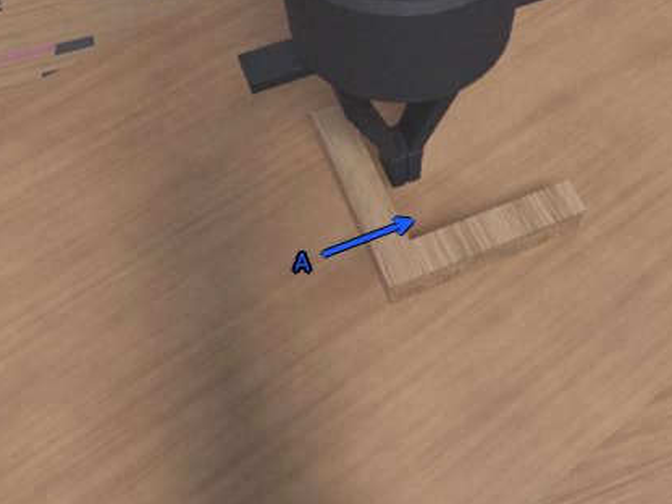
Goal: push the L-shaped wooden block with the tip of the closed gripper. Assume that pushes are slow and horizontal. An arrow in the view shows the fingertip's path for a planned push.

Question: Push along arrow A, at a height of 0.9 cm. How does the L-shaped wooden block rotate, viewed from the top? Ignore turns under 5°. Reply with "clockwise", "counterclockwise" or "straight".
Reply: straight
